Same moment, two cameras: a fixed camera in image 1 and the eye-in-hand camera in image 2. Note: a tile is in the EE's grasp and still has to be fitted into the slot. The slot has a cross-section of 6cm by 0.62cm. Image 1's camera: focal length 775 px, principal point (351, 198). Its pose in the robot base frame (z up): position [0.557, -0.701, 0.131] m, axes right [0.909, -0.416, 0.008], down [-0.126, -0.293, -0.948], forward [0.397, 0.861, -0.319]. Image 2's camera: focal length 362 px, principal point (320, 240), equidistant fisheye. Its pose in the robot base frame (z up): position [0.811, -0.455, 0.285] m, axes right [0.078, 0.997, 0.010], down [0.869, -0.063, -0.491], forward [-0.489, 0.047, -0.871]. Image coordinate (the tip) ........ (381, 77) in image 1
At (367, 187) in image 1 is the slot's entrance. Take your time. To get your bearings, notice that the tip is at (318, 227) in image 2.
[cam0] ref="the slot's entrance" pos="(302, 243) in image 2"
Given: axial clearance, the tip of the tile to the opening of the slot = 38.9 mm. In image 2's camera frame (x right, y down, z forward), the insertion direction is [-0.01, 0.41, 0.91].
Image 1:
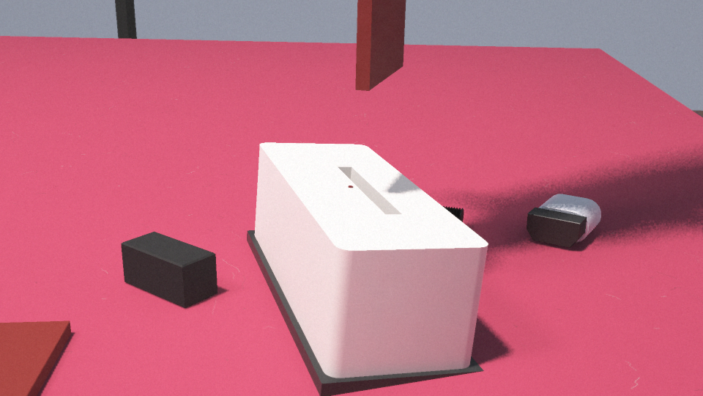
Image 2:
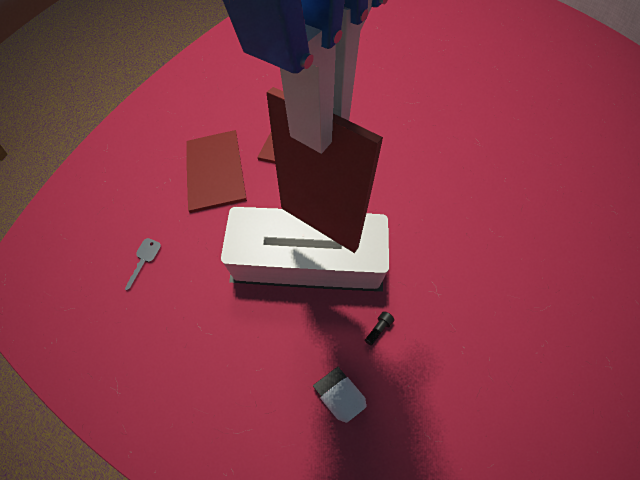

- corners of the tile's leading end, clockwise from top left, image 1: (355, 90), (391, 65), (403, 66), (369, 91)
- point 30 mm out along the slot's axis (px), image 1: (375, 107)
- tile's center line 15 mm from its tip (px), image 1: (382, 36)
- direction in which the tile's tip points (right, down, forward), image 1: [-0.02, 0.95, 0.31]
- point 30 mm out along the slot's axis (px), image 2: (300, 225)
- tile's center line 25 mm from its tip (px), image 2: (319, 206)
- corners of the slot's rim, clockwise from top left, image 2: (264, 237), (342, 241), (341, 248), (263, 244)
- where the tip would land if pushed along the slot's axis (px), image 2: (318, 250)
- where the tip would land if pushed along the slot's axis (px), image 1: (371, 177)
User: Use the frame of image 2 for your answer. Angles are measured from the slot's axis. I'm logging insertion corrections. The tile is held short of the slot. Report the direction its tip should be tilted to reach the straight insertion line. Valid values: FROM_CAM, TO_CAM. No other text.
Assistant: FROM_CAM
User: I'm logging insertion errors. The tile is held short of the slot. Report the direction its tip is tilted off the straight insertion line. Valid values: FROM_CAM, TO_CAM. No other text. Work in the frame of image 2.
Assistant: TO_CAM
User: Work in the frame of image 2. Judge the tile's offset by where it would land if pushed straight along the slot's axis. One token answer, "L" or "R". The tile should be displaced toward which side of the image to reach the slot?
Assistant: L
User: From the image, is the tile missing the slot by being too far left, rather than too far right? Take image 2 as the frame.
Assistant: No
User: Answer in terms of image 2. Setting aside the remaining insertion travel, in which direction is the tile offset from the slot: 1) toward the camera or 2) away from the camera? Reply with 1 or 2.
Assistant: 1
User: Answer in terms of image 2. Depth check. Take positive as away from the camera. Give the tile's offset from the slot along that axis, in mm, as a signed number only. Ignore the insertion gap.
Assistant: -7
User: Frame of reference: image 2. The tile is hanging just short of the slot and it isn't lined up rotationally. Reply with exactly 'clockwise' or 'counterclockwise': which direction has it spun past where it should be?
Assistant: clockwise
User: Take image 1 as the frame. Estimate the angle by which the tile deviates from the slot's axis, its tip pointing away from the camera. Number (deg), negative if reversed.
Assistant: 1.2
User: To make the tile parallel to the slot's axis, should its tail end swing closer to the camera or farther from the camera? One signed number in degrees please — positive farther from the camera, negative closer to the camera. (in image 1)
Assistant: 1.2
